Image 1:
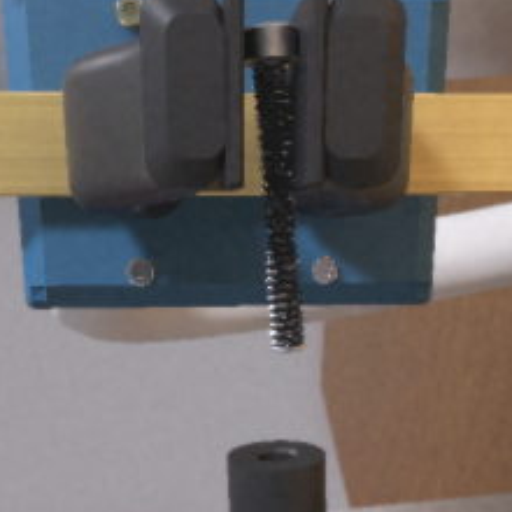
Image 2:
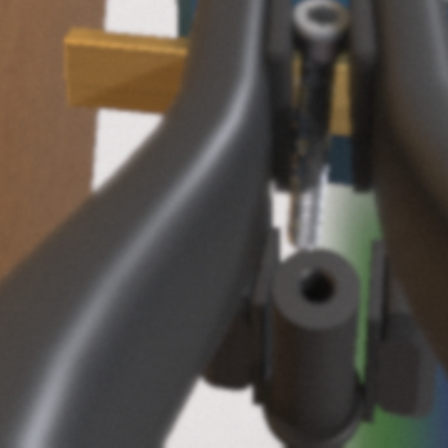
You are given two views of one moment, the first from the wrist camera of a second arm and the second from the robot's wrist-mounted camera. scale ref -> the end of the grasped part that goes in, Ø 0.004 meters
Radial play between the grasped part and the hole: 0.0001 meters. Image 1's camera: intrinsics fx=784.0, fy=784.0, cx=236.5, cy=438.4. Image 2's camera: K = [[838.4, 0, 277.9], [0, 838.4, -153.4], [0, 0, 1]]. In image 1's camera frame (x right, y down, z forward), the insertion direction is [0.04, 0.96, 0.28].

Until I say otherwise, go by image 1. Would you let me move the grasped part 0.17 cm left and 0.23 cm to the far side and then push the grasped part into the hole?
No. That move goes the wrong way. Tilt the grasped part's back end 2.3° right, pivoting on its leading end. Shift the grasped part 0.17 cm left and 0.23 cm to the near side. Then guide it straight in.
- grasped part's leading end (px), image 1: [288, 349]
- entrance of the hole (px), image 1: [276, 454]
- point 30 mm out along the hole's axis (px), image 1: [267, 169]
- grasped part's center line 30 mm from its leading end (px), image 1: [269, 50]
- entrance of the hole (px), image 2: [316, 286]
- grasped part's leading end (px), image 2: [302, 237]
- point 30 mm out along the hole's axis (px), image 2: [324, 102]
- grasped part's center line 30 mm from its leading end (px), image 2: [320, 31]
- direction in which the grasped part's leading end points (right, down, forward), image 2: [-0.05, 0.89, 0.45]
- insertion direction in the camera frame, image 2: [-0.01, 0.89, 0.45]
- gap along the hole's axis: 1.13 cm
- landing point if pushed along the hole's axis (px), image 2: [300, 301]
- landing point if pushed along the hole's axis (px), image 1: [290, 447]
